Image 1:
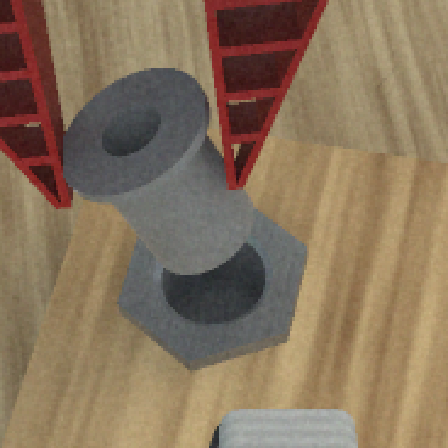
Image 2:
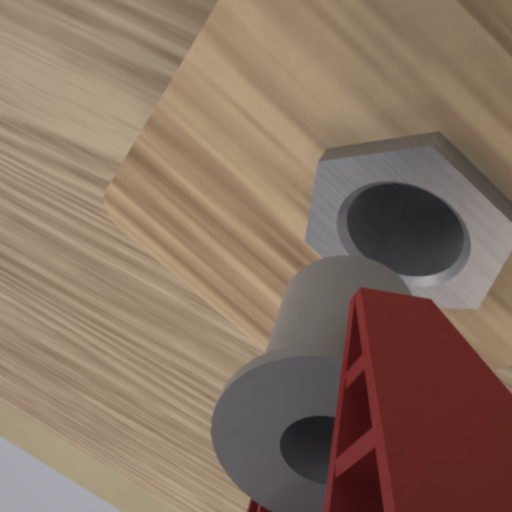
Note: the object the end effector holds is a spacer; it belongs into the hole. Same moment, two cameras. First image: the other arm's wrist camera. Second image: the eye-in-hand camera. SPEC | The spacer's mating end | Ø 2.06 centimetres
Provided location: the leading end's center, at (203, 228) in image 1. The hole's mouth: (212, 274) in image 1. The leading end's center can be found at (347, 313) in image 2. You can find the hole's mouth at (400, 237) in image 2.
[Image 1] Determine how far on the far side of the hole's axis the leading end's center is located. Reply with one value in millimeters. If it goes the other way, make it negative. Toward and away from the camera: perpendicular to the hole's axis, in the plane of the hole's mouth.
-2.3
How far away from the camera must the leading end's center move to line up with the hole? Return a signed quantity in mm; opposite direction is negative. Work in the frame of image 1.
2.3
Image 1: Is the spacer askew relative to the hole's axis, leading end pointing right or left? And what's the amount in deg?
Right, 19.0°
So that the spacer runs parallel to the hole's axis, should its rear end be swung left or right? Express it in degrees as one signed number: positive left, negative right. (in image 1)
-19.0
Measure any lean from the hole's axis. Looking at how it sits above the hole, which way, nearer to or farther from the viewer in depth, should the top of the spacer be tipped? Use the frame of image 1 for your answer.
Toward the viewer
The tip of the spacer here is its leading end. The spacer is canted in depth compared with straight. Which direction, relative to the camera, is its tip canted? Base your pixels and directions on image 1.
Toward the camera
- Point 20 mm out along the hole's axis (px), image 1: (203, 220)
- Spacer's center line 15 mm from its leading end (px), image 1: (166, 178)
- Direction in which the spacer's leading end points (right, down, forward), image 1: [0.40, 0.53, 0.75]
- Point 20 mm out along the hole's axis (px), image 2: (361, 318)
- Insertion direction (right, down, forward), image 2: [0.45, -0.66, 0.59]
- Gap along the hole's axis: 20.6 mm
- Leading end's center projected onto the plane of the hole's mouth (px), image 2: (388, 231)
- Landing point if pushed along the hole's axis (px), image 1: (213, 284)
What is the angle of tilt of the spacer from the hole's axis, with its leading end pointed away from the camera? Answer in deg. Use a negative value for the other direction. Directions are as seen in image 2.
18.9
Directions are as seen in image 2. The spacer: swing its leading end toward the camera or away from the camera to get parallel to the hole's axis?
Toward
